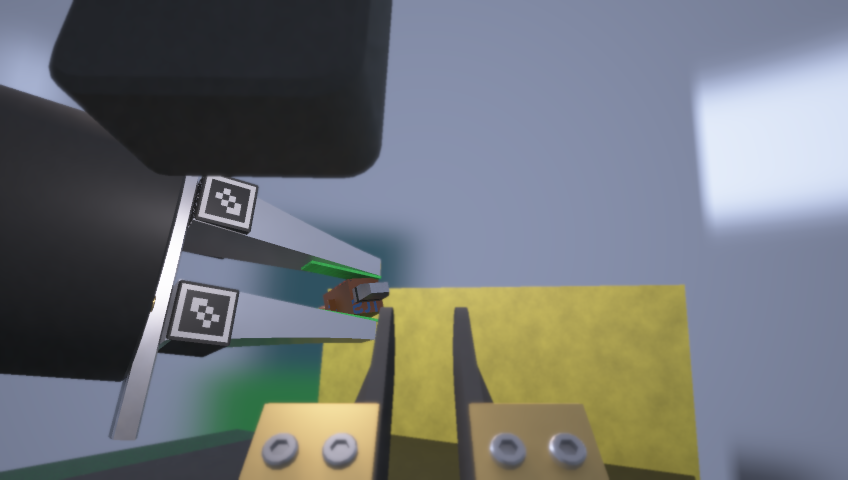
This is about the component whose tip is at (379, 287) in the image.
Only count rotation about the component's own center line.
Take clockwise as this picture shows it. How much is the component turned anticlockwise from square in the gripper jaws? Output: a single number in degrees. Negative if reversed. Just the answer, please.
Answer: +14.6
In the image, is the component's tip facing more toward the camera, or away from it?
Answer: Toward
